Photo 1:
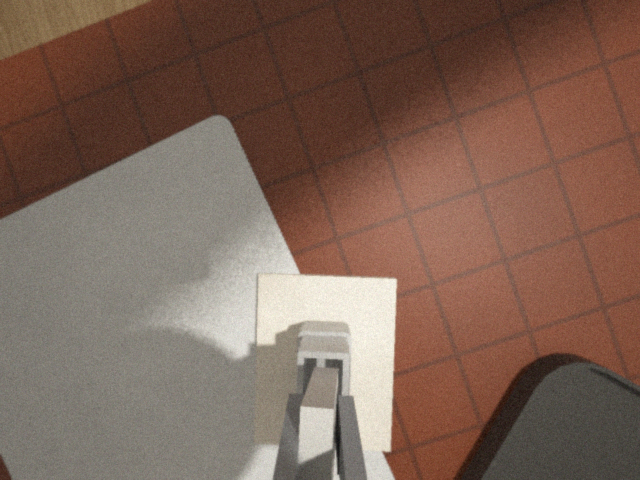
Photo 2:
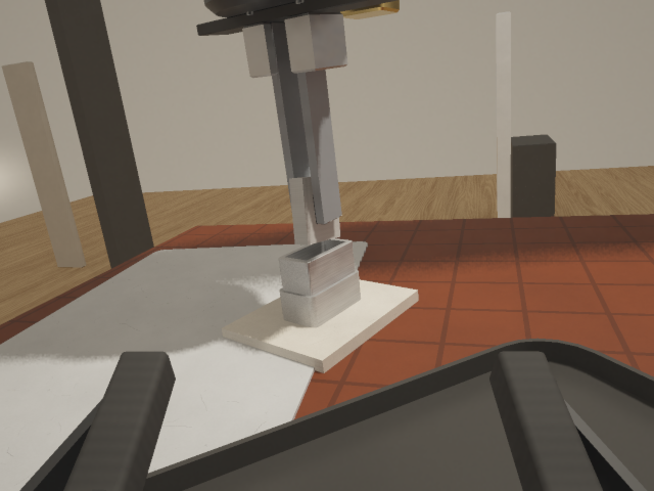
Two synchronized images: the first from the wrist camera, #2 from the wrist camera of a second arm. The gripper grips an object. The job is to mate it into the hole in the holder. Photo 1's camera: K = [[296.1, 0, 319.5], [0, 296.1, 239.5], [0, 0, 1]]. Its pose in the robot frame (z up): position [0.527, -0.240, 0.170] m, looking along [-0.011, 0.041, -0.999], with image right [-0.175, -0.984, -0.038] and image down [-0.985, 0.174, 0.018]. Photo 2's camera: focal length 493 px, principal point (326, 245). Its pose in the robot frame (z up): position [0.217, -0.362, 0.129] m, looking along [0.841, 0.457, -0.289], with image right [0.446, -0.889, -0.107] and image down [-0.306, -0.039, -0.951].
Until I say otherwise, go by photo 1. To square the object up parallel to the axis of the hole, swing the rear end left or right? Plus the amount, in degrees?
4° right
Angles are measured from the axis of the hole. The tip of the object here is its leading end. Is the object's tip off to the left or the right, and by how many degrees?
The right, 4°
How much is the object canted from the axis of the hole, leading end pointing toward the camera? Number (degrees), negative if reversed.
-7
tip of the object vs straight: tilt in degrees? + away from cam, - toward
+7°
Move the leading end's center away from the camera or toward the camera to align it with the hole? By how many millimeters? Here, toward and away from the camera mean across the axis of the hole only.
1.2 mm away
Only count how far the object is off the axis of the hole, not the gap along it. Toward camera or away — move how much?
1.2 mm away from the camera.
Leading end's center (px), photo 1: (325, 404)
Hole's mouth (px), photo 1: (322, 400)
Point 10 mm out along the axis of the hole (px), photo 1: (321, 414)
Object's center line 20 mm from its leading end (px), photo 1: (320, 430)
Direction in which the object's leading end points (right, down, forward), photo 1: [0.10, 0.11, 0.99]
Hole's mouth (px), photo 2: (316, 248)
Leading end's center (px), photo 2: (318, 240)
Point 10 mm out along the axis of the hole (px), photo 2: (314, 232)
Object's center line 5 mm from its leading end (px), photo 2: (317, 232)
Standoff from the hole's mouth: 5.0 mm
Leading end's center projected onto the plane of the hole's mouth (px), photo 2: (319, 248)
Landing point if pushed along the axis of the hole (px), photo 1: (325, 398)
